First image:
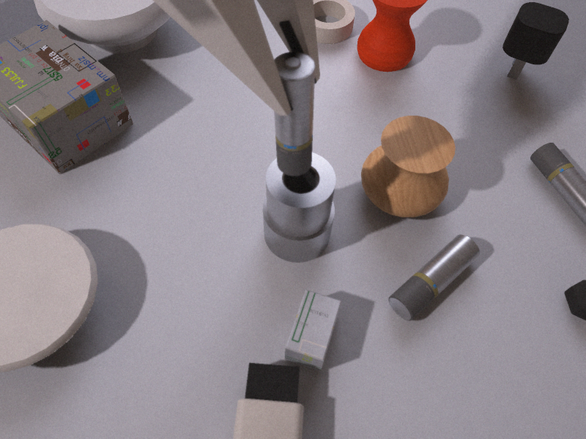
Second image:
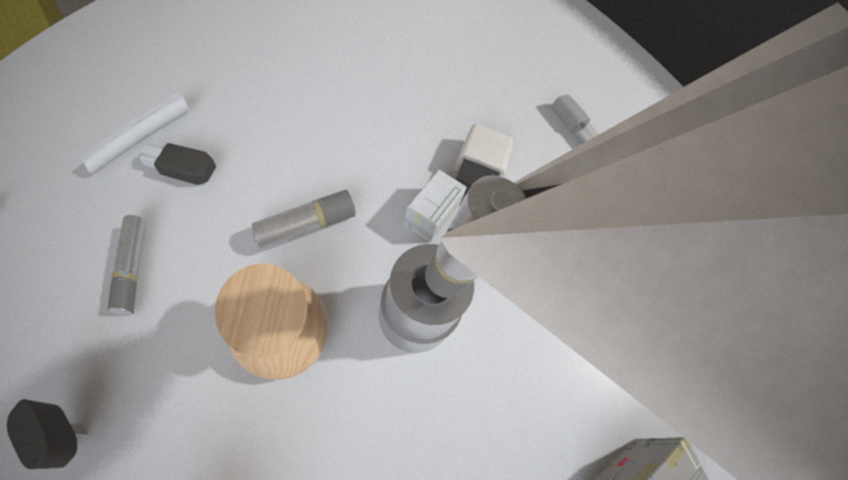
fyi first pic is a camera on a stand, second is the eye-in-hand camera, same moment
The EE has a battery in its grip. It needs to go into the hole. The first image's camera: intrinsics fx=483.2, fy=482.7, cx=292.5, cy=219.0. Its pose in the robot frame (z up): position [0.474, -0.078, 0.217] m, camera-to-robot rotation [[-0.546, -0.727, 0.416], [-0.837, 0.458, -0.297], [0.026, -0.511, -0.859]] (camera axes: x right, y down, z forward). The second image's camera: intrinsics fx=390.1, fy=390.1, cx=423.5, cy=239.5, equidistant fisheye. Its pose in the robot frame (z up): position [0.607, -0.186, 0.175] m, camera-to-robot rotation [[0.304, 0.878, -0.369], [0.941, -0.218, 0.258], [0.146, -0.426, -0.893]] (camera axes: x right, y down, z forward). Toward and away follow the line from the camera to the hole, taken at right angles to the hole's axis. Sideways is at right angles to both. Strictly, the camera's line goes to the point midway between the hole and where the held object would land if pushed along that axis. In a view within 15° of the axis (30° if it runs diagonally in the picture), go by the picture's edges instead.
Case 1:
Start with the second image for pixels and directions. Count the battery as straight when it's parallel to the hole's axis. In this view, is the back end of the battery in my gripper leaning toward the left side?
No
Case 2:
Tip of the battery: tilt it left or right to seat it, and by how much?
Right by 2°
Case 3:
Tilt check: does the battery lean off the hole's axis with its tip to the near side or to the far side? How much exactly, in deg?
far side, 1 degree
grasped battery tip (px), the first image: (294,162)
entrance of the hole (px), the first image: (300,178)
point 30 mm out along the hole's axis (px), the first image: (304,131)
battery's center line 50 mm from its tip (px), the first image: (293,65)
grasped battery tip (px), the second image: (446,276)
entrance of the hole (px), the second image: (432,283)
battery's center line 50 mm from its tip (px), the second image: (500,203)
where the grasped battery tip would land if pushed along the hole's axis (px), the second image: (440,286)
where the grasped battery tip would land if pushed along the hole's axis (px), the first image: (293,177)
